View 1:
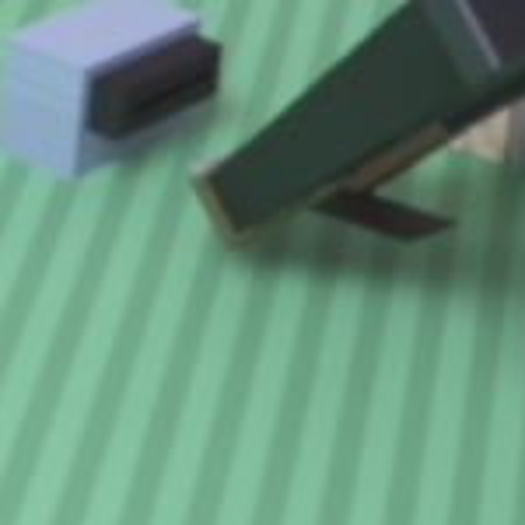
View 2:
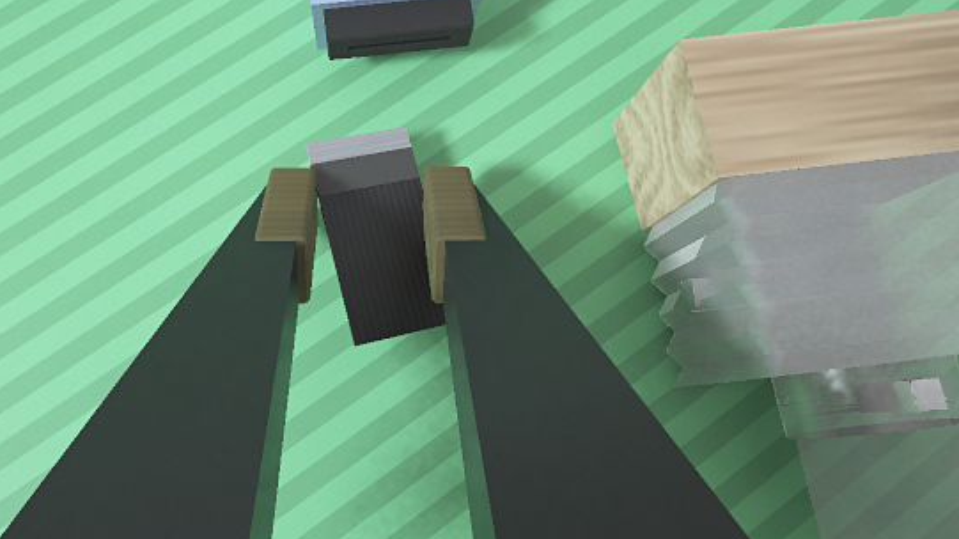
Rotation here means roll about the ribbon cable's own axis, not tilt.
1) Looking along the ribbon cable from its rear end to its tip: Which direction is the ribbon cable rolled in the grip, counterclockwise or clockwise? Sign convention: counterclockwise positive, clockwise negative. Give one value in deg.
-13

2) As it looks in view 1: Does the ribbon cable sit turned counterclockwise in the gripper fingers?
no

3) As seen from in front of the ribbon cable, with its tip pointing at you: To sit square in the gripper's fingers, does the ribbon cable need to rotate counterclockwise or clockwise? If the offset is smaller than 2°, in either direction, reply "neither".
clockwise

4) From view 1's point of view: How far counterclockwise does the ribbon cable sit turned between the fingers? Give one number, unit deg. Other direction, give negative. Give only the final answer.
-13
